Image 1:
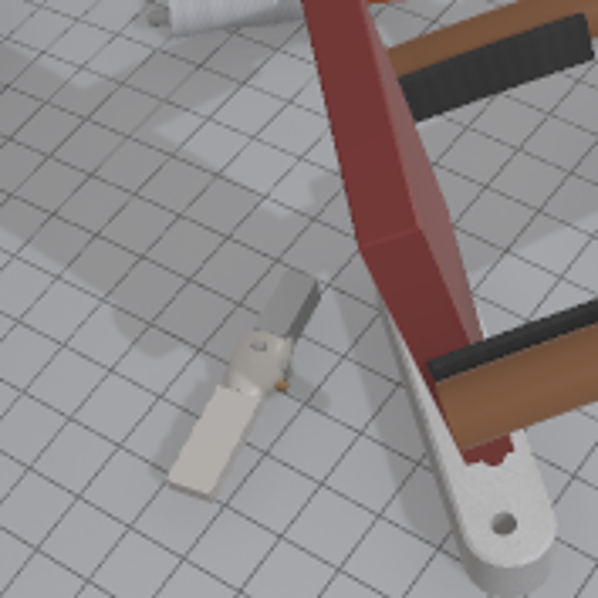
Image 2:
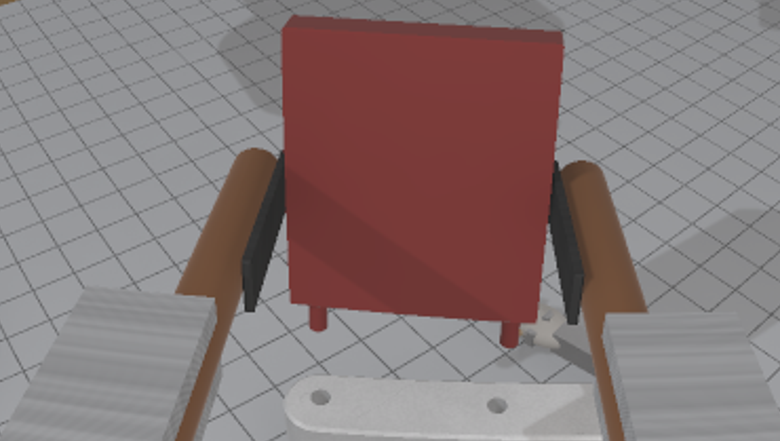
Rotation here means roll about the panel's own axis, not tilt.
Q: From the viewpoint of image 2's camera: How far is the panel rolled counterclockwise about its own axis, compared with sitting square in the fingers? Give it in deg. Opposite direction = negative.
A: -4
